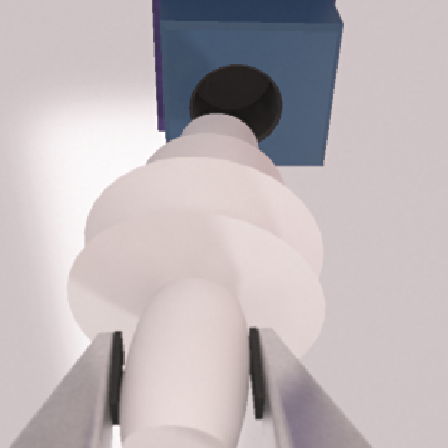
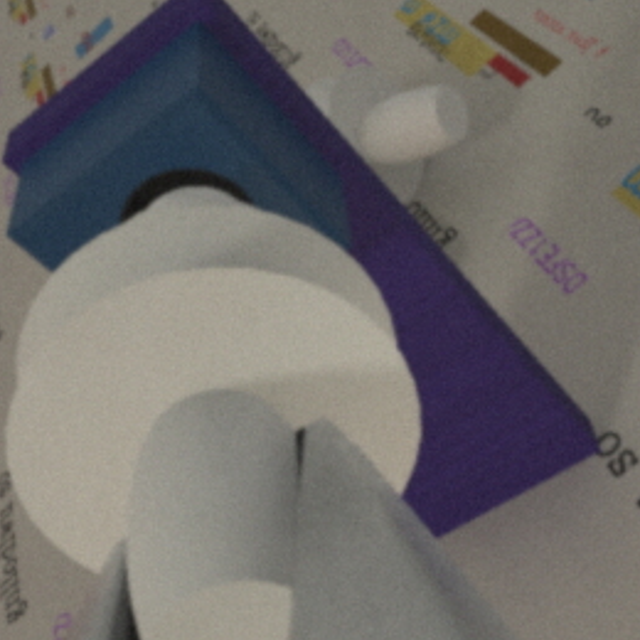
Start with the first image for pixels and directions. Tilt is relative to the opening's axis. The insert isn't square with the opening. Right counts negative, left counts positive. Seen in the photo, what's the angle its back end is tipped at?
8°
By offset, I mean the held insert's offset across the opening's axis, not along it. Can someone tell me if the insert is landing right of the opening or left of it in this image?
It's landing left of it.
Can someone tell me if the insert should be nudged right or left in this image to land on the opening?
It should be nudged right.
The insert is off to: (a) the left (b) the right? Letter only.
a
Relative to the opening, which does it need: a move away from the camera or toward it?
toward
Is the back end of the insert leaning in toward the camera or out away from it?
away
